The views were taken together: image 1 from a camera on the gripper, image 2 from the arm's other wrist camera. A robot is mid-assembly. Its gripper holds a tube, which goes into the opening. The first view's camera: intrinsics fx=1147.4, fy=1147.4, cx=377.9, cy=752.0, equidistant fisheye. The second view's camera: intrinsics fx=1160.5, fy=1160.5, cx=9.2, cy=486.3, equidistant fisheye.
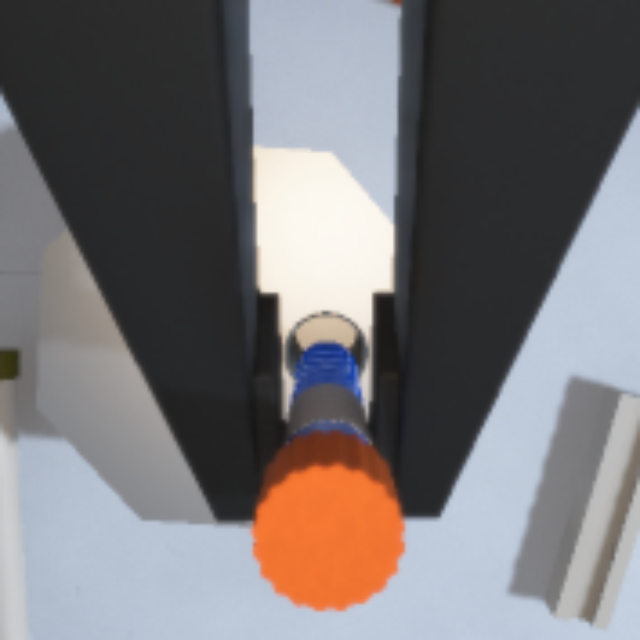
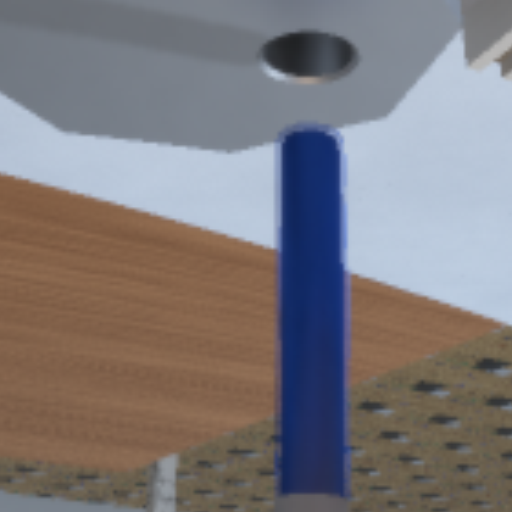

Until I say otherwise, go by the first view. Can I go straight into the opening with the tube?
Yes. It's lined up and straight, so push it straight in.
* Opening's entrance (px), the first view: (326, 353)
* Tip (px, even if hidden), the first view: (326, 368)
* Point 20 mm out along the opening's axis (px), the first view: (326, 368)
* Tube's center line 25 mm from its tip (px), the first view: (326, 392)
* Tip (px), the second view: (309, 136)
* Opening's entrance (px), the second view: (308, 58)
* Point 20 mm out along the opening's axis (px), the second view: (312, 189)
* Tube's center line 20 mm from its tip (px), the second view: (312, 275)
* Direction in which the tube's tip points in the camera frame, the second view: [0.07, -0.98, 0.17]
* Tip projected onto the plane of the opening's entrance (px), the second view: (306, 63)
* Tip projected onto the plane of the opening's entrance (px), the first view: (326, 359)
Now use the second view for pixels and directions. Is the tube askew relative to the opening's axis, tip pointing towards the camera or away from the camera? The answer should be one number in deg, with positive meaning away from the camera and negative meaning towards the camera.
0.0
